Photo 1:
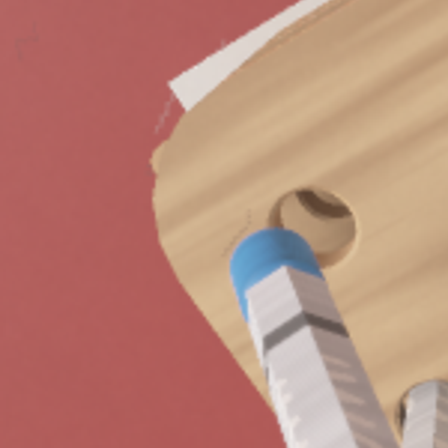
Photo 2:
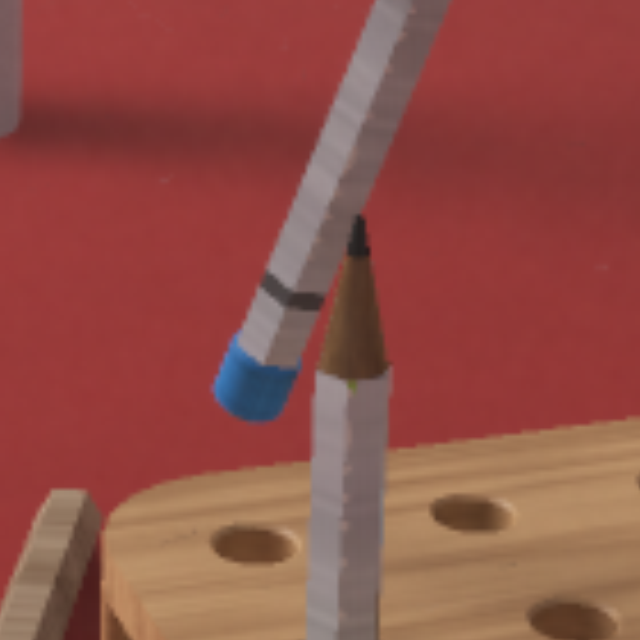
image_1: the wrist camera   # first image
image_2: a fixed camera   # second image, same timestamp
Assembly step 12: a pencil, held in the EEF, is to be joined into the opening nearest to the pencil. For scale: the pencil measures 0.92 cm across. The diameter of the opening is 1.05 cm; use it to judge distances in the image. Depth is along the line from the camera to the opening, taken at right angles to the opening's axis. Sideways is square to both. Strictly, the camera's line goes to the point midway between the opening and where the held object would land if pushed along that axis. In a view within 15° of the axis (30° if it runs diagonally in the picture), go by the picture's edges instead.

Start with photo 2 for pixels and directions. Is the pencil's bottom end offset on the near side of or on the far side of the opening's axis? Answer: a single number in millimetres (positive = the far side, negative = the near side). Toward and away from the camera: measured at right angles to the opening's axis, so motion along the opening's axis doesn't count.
2.6
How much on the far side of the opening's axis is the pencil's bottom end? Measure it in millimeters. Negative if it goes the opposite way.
2.6
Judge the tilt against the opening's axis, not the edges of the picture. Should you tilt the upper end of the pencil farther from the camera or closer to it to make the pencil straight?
farther
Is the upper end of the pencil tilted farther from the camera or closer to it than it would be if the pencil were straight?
closer
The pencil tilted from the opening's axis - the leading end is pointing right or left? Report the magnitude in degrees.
17° left
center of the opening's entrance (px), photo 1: (313, 231)
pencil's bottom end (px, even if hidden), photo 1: (270, 261)
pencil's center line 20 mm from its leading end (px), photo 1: (308, 359)
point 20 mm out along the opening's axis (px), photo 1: (288, 287)
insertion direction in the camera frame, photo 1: [0.00, -0.36, 0.93]
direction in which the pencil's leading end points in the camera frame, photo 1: [-0.33, -0.49, 0.81]
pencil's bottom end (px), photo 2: (246, 403)
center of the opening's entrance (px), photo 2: (255, 543)
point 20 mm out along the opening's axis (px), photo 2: (259, 397)
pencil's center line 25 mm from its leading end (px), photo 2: (310, 247)
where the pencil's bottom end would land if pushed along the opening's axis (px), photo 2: (242, 533)
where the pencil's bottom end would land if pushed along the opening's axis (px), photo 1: (295, 213)
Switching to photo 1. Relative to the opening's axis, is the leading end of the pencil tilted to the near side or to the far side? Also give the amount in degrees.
0°
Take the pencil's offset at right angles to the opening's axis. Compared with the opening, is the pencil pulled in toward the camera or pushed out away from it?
Pulled in
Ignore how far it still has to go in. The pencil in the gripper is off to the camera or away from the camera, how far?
To the camera, 1.0 mm.
